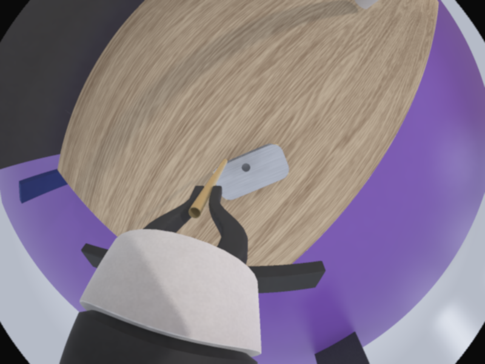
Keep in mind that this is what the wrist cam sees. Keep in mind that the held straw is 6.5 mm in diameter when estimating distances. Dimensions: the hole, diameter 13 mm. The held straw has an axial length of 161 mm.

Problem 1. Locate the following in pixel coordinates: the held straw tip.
[225, 161]
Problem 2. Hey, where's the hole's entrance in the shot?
[246, 167]
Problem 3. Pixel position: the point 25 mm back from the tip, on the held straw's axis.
[223, 164]
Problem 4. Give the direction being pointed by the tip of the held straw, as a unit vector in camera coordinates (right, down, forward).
[0.00, -0.28, 0.96]
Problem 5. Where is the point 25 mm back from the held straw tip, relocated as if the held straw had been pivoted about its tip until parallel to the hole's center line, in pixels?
[222, 163]
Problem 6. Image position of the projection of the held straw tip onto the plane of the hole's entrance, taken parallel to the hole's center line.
[226, 159]
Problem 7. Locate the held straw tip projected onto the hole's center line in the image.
[246, 169]
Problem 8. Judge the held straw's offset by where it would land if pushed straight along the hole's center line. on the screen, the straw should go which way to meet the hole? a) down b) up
a
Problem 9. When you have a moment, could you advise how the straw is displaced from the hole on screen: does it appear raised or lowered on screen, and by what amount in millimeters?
Raised, 12.0 mm
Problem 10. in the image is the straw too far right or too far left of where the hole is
too far left
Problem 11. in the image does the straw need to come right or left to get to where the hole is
right
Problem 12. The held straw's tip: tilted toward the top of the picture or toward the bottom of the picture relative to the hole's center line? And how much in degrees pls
1.4° up
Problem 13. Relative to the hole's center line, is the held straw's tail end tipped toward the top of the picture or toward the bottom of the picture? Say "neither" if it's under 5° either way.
neither
